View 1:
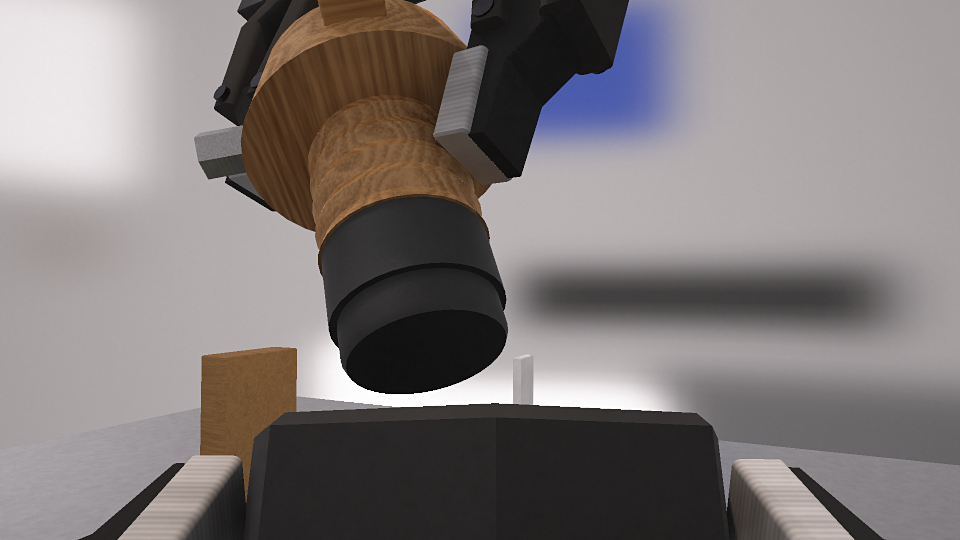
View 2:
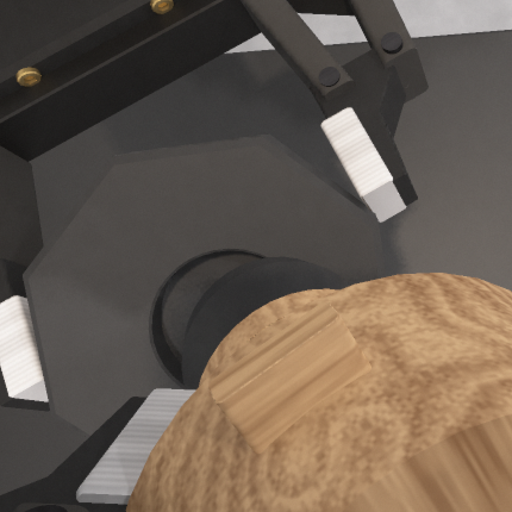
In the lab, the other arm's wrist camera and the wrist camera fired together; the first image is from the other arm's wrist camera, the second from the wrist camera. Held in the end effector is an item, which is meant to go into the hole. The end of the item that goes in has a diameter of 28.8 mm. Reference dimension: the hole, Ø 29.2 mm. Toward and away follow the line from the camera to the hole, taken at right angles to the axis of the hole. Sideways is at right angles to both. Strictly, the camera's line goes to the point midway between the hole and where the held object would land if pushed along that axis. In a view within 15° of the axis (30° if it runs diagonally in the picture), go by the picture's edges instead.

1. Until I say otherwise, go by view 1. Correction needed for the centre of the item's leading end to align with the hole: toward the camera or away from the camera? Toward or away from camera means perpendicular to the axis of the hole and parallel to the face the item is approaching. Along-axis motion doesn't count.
Toward
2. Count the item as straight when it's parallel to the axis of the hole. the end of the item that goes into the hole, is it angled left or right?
right
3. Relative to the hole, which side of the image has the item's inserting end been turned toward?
Right
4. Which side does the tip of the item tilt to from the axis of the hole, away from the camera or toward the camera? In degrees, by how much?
Toward, 18 deg
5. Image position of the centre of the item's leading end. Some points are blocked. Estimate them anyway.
(428, 355)
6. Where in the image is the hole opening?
(476, 429)
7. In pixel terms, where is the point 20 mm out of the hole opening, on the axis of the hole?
(476, 307)
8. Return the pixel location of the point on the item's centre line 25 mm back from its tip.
(404, 243)
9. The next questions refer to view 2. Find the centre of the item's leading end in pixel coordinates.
(267, 332)
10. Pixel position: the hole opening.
(231, 326)
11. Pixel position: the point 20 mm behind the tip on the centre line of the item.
(303, 385)
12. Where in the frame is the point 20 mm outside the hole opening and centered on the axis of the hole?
(213, 363)
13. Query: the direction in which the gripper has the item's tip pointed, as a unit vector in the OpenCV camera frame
[-0.47, -0.24, 0.85]
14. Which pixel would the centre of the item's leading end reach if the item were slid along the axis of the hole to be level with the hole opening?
(273, 312)
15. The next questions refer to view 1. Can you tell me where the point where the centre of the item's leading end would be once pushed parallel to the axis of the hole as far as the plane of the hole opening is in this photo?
(426, 429)
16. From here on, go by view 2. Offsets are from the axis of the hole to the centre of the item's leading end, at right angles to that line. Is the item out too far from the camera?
No
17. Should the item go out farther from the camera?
Yes
